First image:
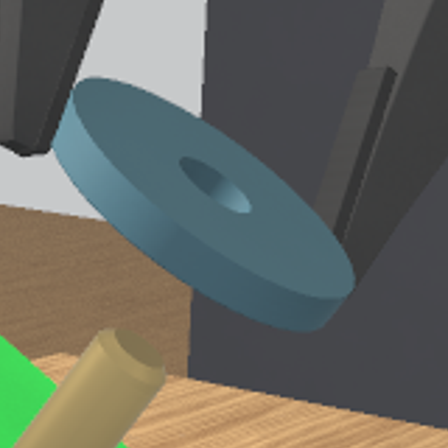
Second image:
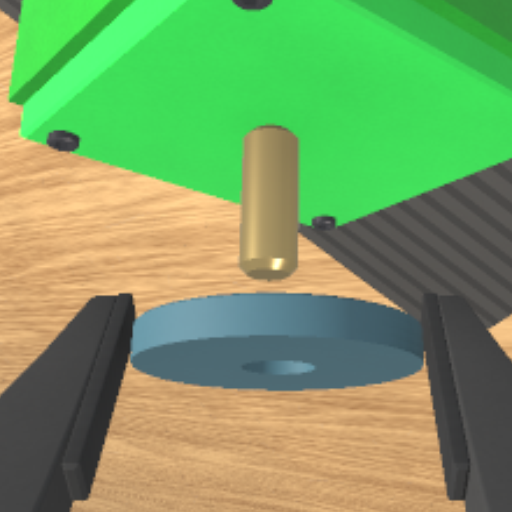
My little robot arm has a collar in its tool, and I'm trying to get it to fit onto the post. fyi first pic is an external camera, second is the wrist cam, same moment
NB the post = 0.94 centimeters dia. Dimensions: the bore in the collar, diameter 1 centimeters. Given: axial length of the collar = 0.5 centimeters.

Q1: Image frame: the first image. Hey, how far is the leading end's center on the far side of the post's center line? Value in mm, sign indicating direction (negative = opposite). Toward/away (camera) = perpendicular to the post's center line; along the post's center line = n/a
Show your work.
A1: The first image: leading end at (189, 219), post at (139, 348)
The second image: leading end at (278, 330), post at (268, 274)
Let g be the gap along the axis, d the offset away from the first image's camera, and s the offset to the right in the first image
s ≈ -4.3 mm
In the first image it looks 15.3 mm out along the axis: 0.93 g + 0.36 d = 15.3
In the second image it looks 7.7 mm out along the axis: 0.96 g - 0.26 d + 0.13 s = 7.7
Solving: g = 11.8 mm, d = 11.9 mm
Answer: 11.9
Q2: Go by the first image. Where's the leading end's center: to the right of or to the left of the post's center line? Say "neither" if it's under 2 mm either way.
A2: left
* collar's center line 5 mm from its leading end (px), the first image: (214, 185)
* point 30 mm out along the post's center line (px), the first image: (297, 140)
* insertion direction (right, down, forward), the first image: [-0.56, 0.76, 0.32]
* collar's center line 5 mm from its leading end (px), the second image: (278, 366)
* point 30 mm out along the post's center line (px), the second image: (263, 473)
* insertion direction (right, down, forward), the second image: [0.00, -0.94, 0.34]
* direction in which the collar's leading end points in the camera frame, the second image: [0.00, -0.94, 0.34]
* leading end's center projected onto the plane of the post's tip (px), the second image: (280, 249)
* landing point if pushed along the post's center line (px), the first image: (131, 296)
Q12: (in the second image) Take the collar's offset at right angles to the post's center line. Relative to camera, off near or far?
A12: Near
